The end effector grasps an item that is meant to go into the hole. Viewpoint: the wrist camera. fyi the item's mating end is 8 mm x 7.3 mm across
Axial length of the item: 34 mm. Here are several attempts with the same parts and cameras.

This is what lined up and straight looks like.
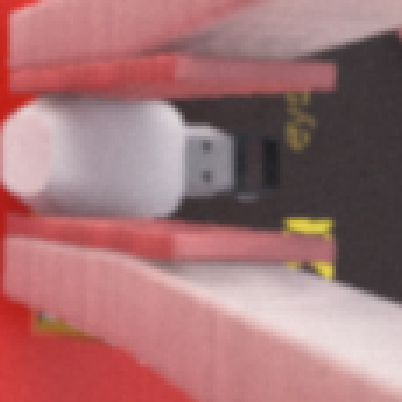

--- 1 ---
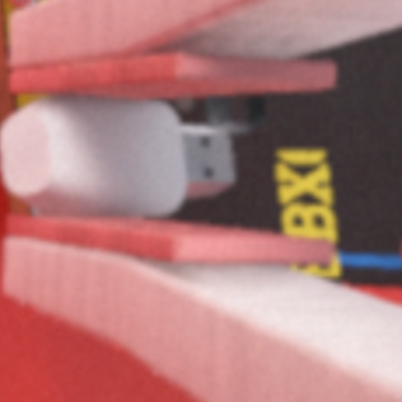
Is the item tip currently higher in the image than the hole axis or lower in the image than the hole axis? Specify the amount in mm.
3.8 mm lower

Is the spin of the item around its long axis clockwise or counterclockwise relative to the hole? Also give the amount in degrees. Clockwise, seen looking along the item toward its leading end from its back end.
8° counterclockwise

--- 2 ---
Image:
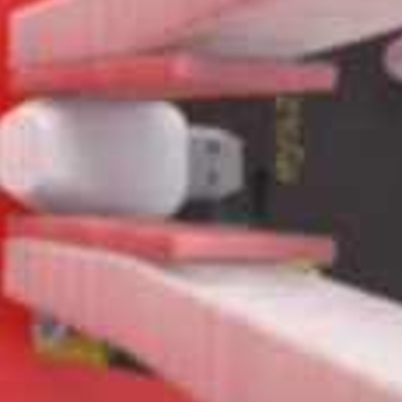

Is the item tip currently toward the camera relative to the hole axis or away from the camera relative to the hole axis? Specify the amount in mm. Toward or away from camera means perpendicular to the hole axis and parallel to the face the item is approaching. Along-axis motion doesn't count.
0.9 mm toward

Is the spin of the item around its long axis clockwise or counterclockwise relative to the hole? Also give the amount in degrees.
1° counterclockwise

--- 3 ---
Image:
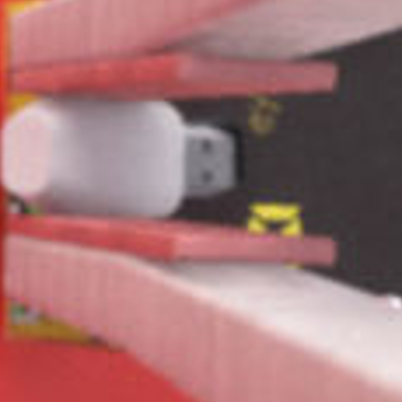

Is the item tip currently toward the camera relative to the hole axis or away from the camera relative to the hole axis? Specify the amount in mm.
1.2 mm toward

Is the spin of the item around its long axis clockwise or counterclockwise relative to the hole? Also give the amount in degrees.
3° clockwise

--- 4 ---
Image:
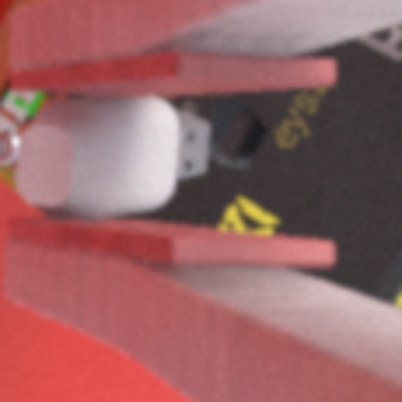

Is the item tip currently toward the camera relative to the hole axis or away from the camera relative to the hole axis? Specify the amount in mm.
0.1 mm toward

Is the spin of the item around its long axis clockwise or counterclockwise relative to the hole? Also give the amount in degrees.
24° counterclockwise

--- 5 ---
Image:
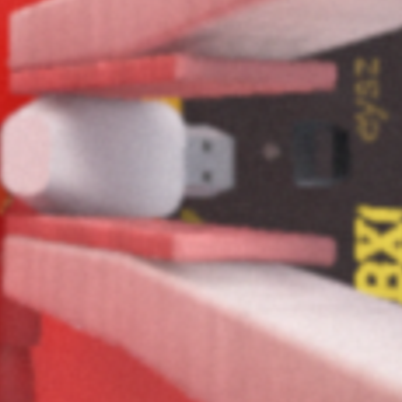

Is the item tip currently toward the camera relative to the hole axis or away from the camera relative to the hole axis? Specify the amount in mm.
3.7 mm away

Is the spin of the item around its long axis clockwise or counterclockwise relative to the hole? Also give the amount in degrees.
1° counterclockwise

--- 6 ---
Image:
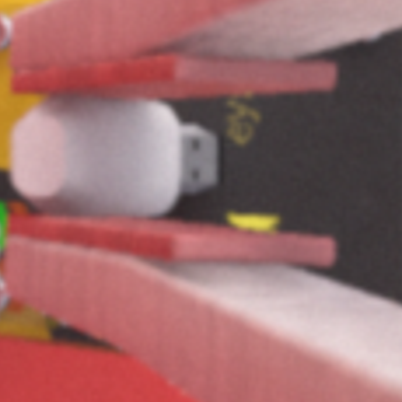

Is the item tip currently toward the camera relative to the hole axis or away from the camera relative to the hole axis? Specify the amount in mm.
0.1 mm away

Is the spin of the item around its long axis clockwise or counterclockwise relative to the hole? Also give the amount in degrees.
0°

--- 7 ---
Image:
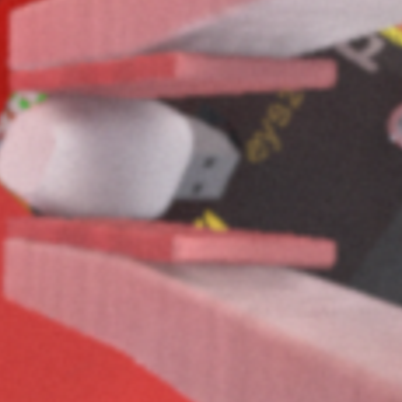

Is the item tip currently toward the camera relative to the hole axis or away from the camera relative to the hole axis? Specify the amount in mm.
3.4 mm toward

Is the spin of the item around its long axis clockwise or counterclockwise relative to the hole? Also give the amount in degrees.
6° counterclockwise
